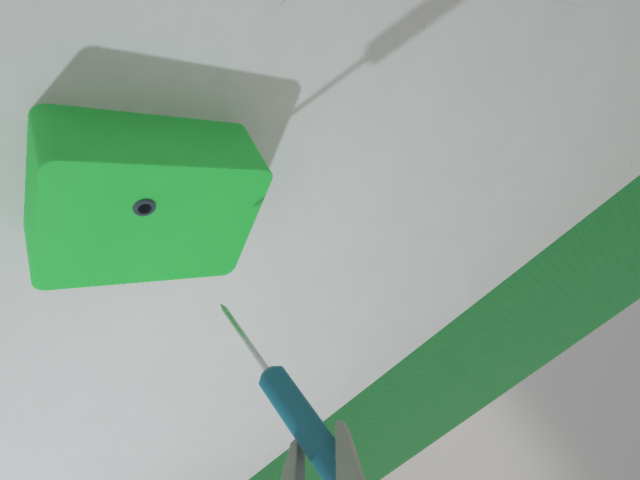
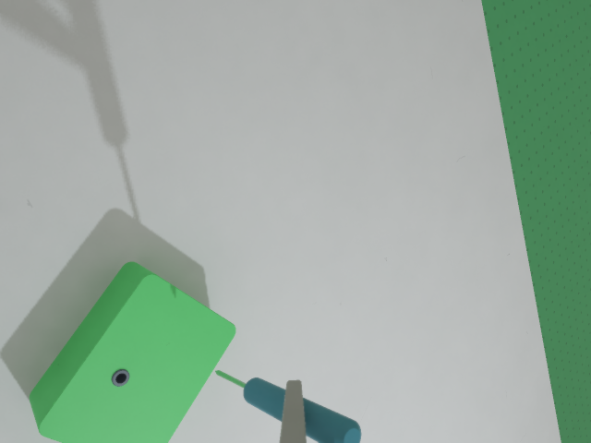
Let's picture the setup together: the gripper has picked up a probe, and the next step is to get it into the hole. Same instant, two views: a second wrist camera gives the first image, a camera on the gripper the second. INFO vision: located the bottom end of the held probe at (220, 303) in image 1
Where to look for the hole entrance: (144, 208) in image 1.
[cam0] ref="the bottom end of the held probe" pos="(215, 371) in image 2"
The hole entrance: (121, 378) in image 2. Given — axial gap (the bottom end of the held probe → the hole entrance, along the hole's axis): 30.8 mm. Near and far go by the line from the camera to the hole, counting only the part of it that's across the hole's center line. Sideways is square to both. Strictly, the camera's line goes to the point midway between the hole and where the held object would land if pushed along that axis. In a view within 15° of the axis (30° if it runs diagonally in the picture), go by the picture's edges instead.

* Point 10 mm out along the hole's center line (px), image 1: (151, 227)
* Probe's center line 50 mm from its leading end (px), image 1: (287, 399)
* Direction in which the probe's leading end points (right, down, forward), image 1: [-0.57, -0.59, 0.57]
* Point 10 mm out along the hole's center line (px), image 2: (127, 386)
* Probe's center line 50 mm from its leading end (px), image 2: (268, 397)
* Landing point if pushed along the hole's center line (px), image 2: (189, 349)
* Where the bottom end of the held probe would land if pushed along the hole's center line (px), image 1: (198, 248)

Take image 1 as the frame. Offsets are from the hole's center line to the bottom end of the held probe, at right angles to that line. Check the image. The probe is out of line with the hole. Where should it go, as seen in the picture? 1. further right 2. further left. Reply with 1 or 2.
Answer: 2

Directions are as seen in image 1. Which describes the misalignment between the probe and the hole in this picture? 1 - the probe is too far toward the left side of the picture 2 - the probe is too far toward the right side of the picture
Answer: 2

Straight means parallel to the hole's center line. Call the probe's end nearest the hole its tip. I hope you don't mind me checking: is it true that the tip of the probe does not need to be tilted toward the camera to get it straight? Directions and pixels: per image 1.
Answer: No

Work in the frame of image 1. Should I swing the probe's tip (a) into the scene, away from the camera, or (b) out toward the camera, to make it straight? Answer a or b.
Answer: b

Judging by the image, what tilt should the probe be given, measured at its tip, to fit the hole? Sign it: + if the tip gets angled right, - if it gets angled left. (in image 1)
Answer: 10°

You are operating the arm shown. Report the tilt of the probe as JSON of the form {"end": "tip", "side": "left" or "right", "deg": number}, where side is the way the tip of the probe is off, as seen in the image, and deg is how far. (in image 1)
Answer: {"end": "tip", "side": "left", "deg": 10}

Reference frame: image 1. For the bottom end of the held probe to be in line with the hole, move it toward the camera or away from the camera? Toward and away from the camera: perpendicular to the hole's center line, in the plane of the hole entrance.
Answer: Toward
